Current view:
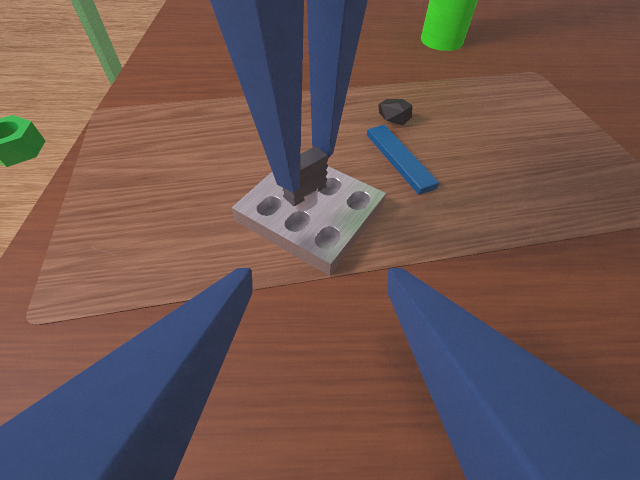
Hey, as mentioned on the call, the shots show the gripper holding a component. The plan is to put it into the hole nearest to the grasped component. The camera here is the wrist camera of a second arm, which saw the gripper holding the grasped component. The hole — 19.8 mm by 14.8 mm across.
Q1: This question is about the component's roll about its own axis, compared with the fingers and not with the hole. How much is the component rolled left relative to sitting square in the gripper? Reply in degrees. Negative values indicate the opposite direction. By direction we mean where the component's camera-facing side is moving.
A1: 16

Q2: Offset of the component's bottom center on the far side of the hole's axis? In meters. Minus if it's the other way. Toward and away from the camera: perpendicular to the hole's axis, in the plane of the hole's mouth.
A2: -0.0031

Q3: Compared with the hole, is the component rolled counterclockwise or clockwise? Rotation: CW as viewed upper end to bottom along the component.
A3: clockwise

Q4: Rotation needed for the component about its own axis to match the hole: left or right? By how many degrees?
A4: 15 degrees right
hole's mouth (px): (297, 220)
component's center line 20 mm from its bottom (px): (305, 179)
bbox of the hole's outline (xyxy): [284, 210, 310, 231]
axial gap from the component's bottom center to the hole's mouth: 0.0217 m
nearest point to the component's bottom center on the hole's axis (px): (296, 199)
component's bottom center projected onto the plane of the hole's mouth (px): (305, 224)
